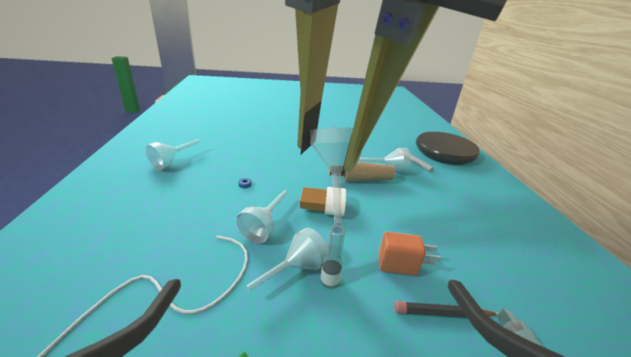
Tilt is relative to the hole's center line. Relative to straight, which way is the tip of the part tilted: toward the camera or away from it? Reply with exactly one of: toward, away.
toward
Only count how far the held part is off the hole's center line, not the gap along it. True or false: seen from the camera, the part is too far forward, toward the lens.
True
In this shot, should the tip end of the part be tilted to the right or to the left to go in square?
It should be tilted to the left.
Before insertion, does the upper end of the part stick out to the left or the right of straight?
left
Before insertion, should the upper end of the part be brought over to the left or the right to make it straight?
right
